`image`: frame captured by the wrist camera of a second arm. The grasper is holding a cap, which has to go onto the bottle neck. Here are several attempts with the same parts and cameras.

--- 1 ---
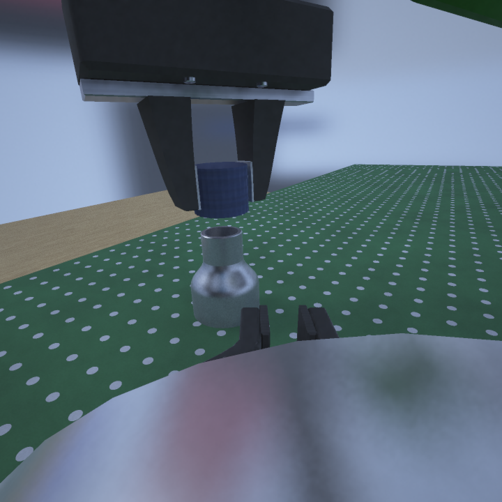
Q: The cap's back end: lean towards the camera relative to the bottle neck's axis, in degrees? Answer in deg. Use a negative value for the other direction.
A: +2
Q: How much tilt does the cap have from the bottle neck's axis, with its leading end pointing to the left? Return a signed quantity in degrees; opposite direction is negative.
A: 0
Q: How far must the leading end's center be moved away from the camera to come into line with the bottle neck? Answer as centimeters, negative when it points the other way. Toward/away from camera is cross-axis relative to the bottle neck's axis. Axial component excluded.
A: +0.3
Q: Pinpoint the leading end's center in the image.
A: (221, 210)
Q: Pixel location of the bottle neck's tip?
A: (221, 231)
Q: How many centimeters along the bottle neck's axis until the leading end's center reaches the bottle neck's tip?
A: 1.3 cm

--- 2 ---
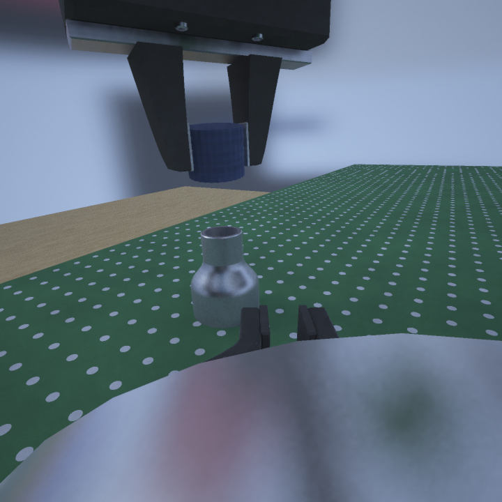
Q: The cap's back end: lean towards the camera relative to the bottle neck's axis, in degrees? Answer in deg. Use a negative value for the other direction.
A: +9
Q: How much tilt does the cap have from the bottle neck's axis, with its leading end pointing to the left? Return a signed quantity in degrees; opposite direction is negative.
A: 0
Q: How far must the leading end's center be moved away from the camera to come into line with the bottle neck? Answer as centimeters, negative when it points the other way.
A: 0.0
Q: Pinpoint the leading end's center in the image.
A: (217, 174)
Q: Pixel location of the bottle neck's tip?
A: (221, 231)
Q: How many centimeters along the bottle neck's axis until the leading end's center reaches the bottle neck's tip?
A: 3.1 cm

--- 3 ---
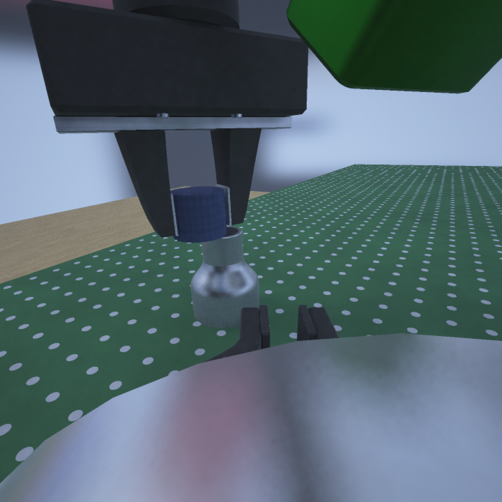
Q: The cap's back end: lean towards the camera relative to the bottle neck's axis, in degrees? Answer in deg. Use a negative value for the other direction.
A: 0
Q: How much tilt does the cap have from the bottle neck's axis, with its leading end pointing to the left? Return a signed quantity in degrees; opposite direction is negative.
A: 0
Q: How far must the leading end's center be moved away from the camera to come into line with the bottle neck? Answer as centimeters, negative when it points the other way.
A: +0.3
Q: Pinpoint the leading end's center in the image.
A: (200, 234)
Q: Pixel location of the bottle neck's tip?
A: (221, 231)
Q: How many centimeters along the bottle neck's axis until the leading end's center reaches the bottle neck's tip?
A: 0.0 cm
